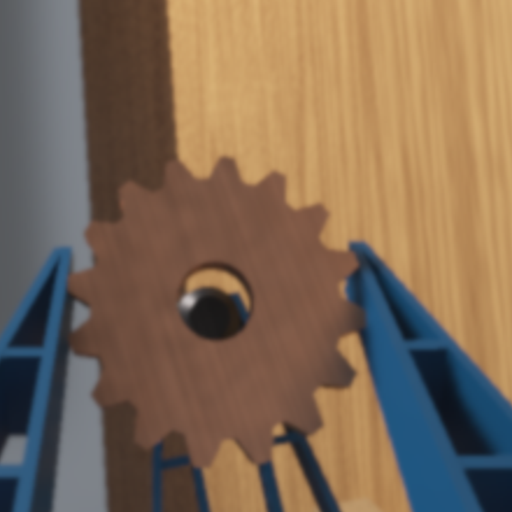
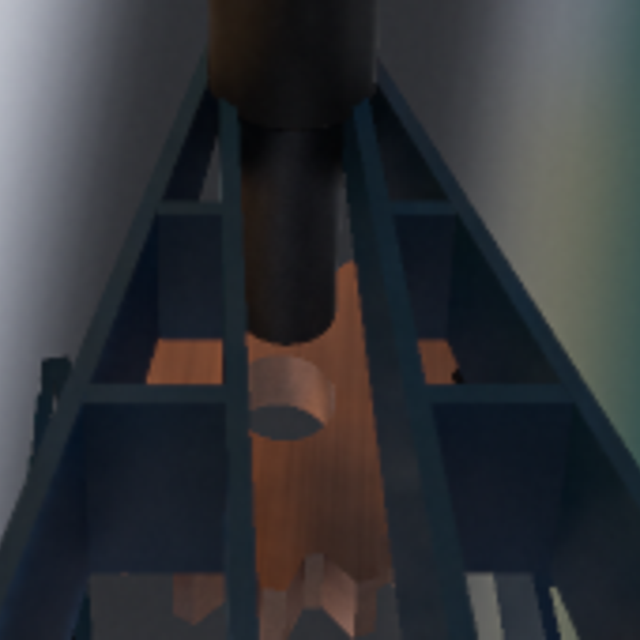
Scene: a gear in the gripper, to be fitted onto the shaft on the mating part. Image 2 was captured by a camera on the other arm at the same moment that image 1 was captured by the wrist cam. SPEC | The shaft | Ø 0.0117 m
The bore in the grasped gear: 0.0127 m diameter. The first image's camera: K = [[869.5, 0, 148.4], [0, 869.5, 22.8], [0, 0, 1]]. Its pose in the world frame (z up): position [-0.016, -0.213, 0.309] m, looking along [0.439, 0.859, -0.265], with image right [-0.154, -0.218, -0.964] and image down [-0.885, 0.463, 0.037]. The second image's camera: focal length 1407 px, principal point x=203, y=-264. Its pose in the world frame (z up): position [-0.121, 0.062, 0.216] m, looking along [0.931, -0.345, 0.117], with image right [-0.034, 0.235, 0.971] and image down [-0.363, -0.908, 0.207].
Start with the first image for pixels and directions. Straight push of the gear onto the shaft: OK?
Yes. It's lined up and straight, so push it straight on.

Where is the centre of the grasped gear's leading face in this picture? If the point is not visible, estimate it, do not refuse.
x=212, y=307

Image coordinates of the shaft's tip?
x=209, y=316

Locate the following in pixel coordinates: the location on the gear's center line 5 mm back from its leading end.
x=214, y=303

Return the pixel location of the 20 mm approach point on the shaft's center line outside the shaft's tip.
x=215, y=299

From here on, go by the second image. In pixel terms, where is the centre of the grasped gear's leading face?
x=282, y=396

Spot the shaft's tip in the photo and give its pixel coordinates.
x=284, y=319

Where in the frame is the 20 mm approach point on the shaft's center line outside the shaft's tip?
x=280, y=450

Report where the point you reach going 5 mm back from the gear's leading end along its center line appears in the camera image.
x=281, y=428

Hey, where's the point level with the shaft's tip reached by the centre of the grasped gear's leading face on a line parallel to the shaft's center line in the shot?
x=284, y=319

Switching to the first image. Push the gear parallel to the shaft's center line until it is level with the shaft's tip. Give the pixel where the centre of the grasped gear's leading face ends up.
x=209, y=316
